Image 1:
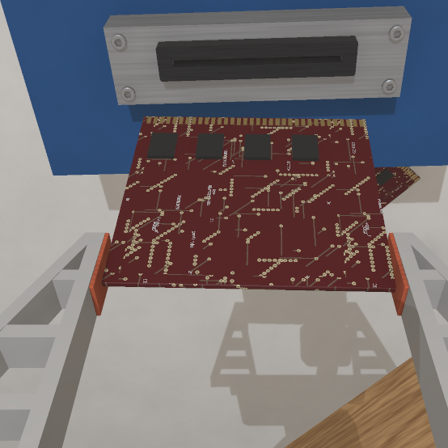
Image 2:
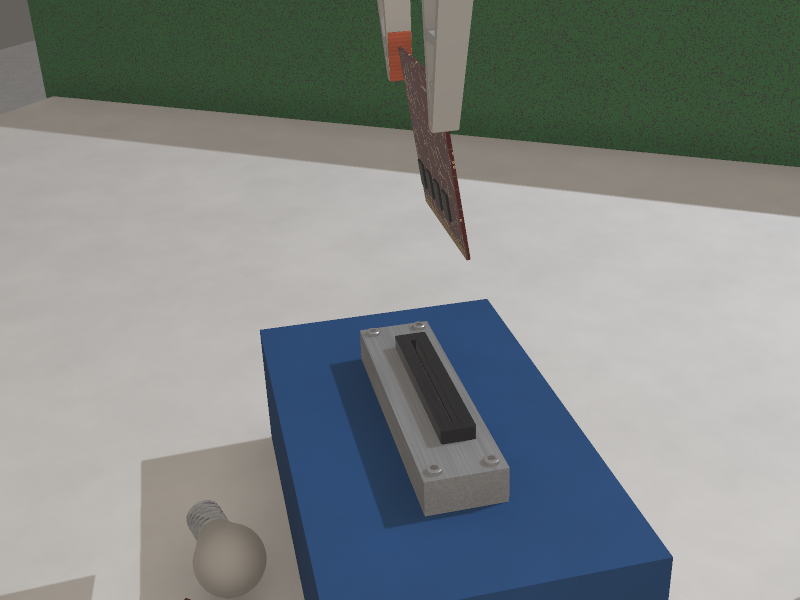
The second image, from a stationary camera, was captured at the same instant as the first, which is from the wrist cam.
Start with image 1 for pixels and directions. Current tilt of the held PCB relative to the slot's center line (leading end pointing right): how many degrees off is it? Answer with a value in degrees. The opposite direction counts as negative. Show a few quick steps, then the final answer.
Leading end at x=254, y=119
50 mm back along its center line: x=250, y=234
If it were straight, that would be at x=255, y=212
The difference has a component of 6.0 px left
At about 3.97 px/mm, that's 6.0 / 3.97 = 1.5 mm
Its tail end leans asin(1.5 / 50) = 2° that way, so its leading end points right
So: 2
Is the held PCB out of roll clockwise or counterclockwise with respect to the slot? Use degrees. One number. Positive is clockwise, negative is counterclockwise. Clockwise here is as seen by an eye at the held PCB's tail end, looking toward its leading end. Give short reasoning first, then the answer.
Across its leading end, its midline runs from x=148, y=118 to x=360, y=121
Matched to the slot, that would run from x=149, y=120 to x=361, y=118
So it's rolled about 2° clockwise
So: 2
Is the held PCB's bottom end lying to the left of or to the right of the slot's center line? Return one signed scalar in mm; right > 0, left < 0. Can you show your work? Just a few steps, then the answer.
Leading end at x=254, y=119, slot at x=256, y=61
Gap along the axis ≈ 67.2 mm
Pushed straight in, it lands at x=253, y=42
Its miss has a component of 3.4 px left
Scale that way ≈ 2.44 px/mm
Offset = 3.4 / 2.44 = 1.4 mm
So: -1.4
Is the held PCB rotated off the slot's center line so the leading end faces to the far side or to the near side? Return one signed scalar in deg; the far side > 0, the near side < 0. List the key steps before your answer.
If it were straight, the held PCB would be seen about 27° from end-on
It's seen about 35° from end-on
Its tail end leans 35 - 27 = 8° to the far side, so its leading end points to the near side
So: -8
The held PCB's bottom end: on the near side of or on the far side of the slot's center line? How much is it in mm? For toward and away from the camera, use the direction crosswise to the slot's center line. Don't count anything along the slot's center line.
Near side, 7.8 mm
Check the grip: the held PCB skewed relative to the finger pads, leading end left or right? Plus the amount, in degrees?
Right, 2°
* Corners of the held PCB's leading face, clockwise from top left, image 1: x=148, y=115, x=360, y=118, x=360, y=123, x=148, y=120
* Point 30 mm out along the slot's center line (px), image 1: x=257, y=92
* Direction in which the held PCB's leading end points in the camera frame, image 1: [0.03, -0.76, 0.65]
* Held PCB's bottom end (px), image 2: x=446, y=228
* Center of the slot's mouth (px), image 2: x=432, y=377
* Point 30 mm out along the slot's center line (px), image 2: x=430, y=315
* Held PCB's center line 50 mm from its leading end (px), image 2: x=425, y=108
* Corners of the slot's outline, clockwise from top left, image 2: x=409, y=340, x=415, y=339, x=458, y=420, x=451, y=421
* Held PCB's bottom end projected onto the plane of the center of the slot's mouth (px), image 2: x=448, y=373
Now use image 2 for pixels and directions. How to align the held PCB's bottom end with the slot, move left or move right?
Left
